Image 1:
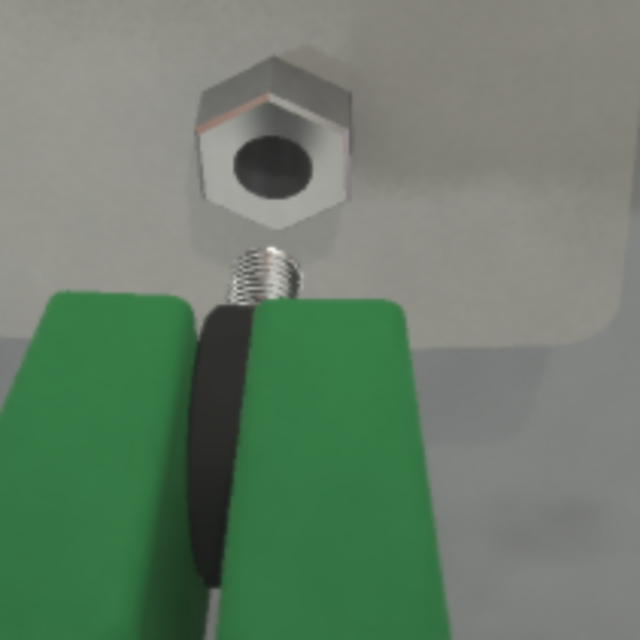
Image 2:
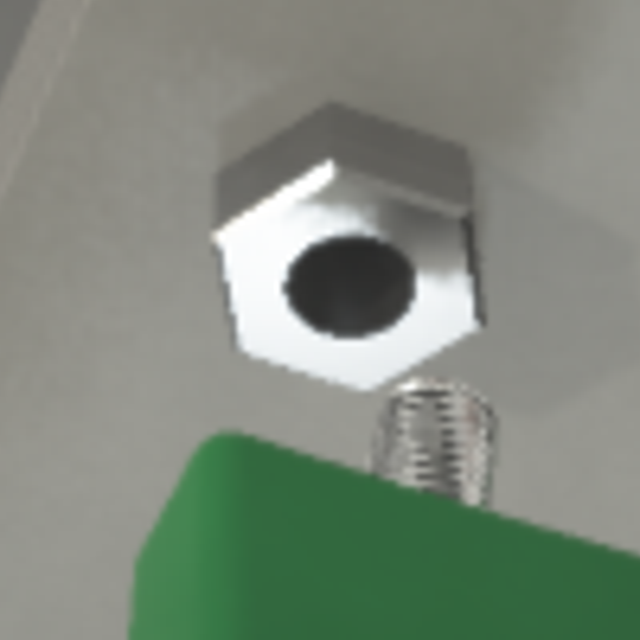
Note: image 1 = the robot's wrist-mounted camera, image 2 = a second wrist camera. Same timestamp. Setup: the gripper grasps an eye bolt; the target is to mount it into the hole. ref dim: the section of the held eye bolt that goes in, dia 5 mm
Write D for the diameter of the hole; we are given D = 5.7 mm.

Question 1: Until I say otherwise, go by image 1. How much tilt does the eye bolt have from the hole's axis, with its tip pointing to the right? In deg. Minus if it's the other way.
2
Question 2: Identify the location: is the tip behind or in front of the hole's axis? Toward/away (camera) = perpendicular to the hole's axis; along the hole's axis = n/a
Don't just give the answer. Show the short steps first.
Image 1: tip at (267, 274), hole at (273, 168)
Image 2: tip at (437, 421), hole at (350, 287)
Let g be the gap along the axis, d the offset away from image 1's camera, and s the offset to the right in image 1
s ≈ 0.6 mm
In image 1 it looks 7.4 mm out along the axis: 0.6 g + 0.8 d = 7.4
In image 2 it looks 3.5 mm across the axis (right is positive): 0.85 d + 0.53 s = 3.5
Solving: g = 7.3 mm, d = 3.7 mm
Answer: Behind
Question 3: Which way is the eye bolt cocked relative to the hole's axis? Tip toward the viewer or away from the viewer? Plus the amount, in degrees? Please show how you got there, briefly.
Tip at (267, 274)
20 mm back along its center line: (231, 470)
If it were straight, that would be at (240, 495)
The difference has a component of 21.7 px toward the viewer
At about 10.91 px/mm, that's 21.7 / 10.91 = 2.0 mm
Its tail end leans asin(2.0 / 20) = 6° that way, so its tip points away from the viewer
Answer: Away, 6°
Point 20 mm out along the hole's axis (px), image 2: (352, 602)
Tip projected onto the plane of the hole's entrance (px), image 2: (432, 314)
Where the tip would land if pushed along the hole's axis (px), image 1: (275, 209)
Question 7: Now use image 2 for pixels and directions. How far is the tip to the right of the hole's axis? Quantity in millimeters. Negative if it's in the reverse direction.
3.4
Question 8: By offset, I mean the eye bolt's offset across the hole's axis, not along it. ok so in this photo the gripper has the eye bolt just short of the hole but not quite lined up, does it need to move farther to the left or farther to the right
farther to the left
